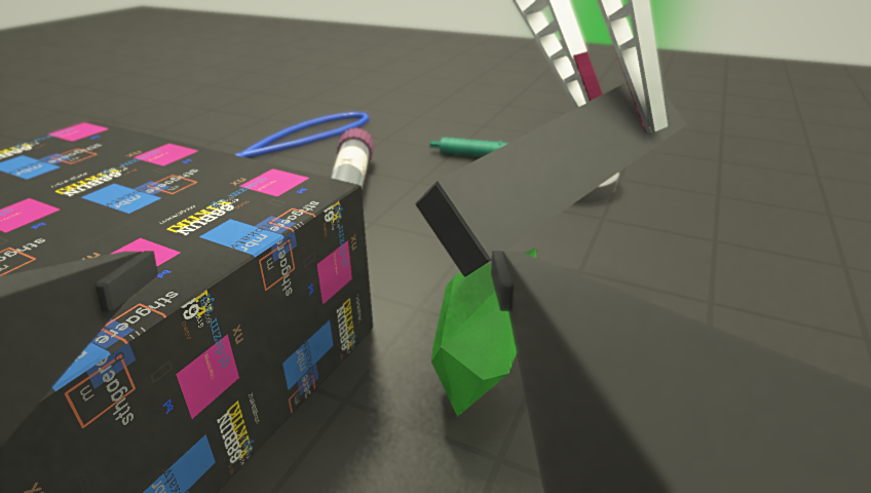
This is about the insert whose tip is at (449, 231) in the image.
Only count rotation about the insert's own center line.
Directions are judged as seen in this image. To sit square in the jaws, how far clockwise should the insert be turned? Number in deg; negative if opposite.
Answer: 11.9
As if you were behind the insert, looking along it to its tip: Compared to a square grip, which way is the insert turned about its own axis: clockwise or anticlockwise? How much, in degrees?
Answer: clockwise, 11.9°
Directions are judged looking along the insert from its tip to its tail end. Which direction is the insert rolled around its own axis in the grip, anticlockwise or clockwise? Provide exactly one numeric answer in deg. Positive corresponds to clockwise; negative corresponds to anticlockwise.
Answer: -11.9
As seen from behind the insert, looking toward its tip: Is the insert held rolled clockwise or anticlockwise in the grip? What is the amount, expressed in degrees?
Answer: clockwise, 11.9°
